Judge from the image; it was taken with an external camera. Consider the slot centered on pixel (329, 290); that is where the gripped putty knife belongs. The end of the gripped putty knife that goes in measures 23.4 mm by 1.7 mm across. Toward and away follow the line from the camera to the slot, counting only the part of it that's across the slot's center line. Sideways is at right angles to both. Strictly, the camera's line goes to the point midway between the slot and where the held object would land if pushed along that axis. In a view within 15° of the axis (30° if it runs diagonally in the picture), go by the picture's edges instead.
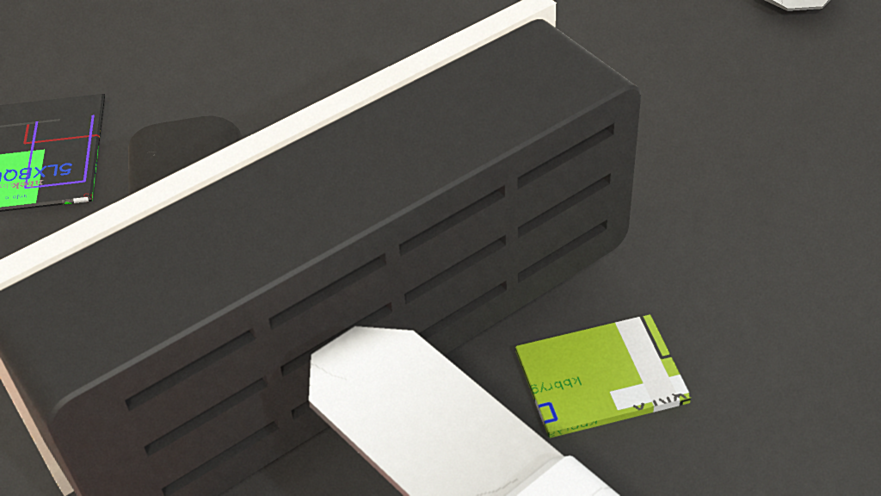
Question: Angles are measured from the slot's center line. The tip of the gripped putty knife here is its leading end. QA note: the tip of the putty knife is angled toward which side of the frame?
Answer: Left

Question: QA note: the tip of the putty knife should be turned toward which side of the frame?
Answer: Right

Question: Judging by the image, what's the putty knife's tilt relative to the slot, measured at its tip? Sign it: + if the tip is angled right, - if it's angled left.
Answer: -6°

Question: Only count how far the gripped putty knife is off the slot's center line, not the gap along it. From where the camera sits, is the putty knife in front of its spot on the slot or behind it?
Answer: behind

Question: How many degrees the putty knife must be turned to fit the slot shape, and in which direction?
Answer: 5° counterclockwise

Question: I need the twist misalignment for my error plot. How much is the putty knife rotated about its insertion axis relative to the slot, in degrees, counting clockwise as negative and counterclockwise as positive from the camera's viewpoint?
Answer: -5°

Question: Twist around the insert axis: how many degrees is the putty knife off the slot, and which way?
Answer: 5°, clockwise

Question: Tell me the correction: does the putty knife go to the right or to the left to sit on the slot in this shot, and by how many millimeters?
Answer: To the right, 5.4 millimeters
